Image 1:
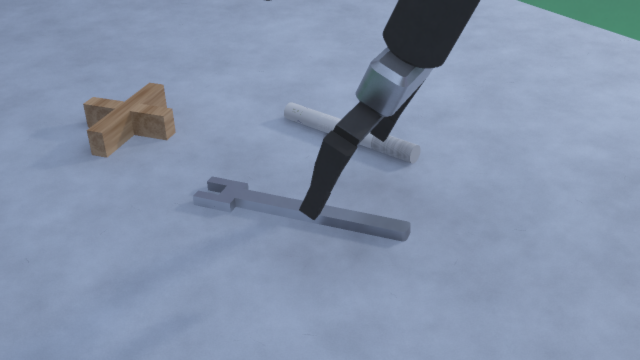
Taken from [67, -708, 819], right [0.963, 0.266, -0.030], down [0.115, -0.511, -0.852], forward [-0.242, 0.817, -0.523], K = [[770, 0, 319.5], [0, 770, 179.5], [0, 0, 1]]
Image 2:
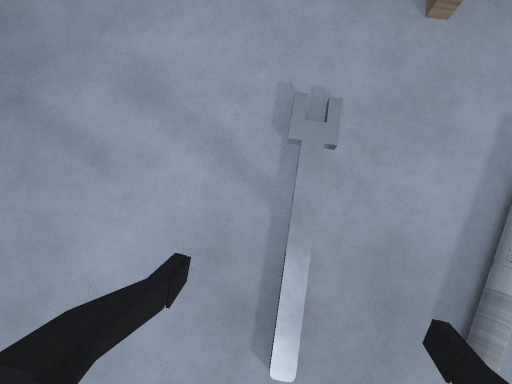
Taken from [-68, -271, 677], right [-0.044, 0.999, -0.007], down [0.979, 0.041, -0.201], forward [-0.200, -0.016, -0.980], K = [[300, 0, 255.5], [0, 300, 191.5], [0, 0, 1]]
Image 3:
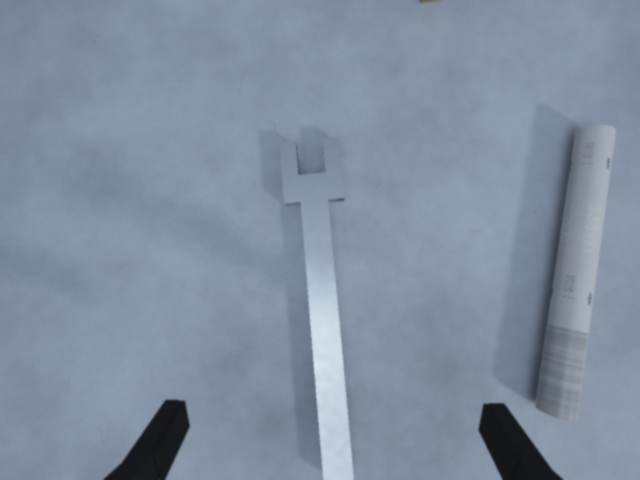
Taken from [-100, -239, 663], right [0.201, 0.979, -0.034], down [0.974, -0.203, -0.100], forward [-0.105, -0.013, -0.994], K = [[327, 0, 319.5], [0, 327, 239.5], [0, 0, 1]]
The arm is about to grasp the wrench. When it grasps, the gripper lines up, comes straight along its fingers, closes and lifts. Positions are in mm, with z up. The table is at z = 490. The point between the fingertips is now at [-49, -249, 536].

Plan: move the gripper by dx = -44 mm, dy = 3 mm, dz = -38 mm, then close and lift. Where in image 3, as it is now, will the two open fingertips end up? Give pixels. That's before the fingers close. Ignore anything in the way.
[212, 290] and [429, 290]

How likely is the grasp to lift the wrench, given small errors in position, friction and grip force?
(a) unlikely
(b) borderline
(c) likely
b

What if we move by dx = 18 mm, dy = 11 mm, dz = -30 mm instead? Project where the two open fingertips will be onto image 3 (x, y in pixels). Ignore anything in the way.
[246, 419] and [483, 422]

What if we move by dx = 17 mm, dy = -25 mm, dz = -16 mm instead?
[153, 450] and [413, 454]

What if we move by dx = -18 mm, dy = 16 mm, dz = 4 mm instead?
[217, 359] and [516, 361]

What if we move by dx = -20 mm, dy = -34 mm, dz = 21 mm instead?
[46, 397] and [386, 401]

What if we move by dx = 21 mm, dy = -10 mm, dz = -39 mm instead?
[209, 426] and [432, 429]

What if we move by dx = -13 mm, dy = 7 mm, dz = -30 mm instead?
[225, 355] and [458, 356]
